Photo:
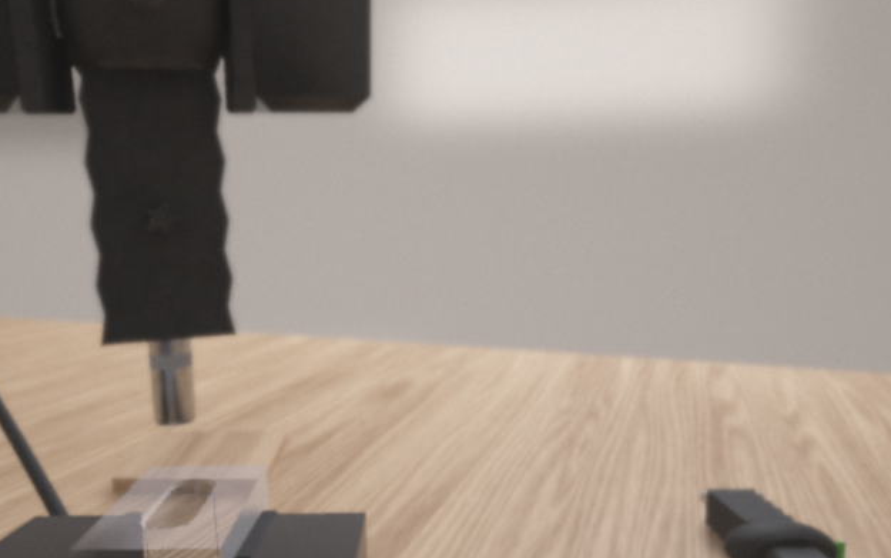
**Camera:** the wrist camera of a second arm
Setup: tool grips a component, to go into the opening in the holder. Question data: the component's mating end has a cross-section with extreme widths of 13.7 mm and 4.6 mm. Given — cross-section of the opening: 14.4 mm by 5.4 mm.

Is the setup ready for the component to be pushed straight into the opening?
Not yet. Twist the component 20° clockwise, as seen from its rear end. Then slide it straight in.

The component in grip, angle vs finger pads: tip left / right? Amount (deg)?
0°

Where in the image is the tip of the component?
(173, 410)

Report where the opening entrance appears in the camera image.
(181, 501)

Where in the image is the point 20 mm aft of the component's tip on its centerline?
(160, 240)

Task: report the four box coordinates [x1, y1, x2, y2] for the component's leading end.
[153, 397, 195, 426]

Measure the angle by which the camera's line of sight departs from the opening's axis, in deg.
69

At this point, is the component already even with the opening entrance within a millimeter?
No

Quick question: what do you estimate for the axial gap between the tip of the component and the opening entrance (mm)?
11.3

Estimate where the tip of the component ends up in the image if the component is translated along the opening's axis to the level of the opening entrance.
(180, 502)

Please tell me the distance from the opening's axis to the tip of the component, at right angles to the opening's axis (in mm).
0.0
